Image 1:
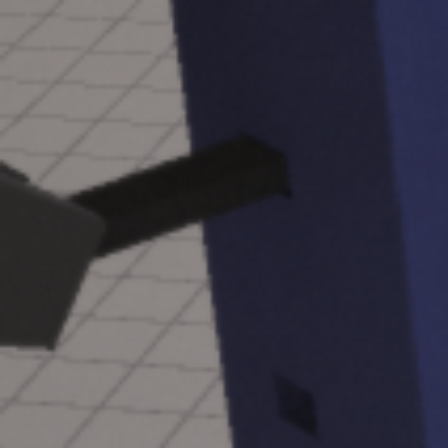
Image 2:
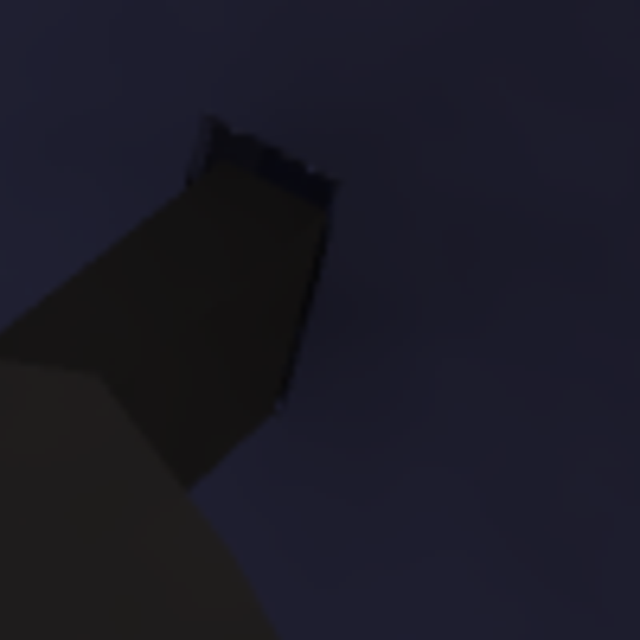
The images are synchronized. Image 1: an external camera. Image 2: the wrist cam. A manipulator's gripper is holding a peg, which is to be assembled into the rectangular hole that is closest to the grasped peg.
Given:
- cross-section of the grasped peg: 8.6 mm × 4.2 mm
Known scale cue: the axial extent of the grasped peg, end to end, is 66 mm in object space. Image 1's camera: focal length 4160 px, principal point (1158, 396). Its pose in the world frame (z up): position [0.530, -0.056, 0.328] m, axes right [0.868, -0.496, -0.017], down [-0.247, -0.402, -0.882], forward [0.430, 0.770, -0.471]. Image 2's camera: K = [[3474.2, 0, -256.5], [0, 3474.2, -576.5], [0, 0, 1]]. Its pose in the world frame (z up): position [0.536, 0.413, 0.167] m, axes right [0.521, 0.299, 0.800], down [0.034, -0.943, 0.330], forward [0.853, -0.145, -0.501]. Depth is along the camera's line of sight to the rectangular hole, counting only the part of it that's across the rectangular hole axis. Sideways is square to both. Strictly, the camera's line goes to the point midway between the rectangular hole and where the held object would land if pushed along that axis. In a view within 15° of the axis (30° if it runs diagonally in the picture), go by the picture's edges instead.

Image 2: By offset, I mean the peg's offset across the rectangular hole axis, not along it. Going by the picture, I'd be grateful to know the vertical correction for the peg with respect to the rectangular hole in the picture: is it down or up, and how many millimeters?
Up, 0.7 mm
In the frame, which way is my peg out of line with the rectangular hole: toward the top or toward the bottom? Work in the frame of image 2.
bottom
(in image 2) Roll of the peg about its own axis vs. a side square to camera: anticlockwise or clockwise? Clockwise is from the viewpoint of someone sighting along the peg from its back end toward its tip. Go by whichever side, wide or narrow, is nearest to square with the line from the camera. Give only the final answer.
anticlockwise
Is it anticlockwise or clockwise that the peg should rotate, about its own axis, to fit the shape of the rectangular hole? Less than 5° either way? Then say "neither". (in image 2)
neither
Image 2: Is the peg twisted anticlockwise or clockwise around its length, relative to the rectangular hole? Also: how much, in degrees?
0°
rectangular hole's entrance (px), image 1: (264, 164)
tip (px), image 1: (265, 162)
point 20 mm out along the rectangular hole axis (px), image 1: (111, 218)
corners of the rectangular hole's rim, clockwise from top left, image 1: (239, 132), (284, 156), (289, 196), (244, 172)
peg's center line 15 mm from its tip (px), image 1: (151, 203)
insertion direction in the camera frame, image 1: [0.72, -0.34, 0.60]
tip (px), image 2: (248, 286)
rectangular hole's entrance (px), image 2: (242, 266)
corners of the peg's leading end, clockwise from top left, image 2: (223, 159), (327, 211), (273, 413), (173, 358)
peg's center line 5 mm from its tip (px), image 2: (182, 342)
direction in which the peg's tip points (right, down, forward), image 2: [0.58, -0.19, 0.79]
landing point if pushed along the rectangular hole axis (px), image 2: (250, 284)
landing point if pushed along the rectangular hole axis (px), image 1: (266, 162)
